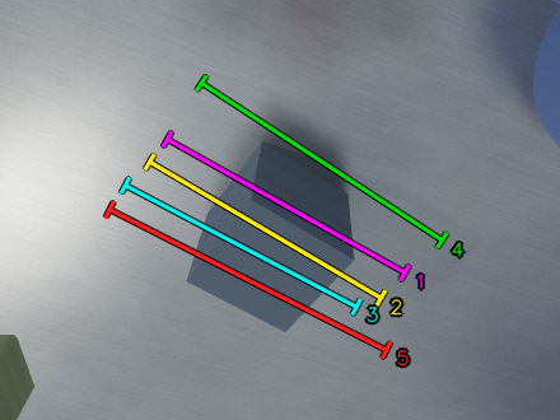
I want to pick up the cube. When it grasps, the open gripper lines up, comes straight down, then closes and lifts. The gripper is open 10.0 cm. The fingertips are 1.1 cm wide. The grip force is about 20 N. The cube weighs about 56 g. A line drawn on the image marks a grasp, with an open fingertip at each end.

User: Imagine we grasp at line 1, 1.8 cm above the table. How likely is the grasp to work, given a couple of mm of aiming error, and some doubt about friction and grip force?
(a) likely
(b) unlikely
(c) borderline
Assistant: a
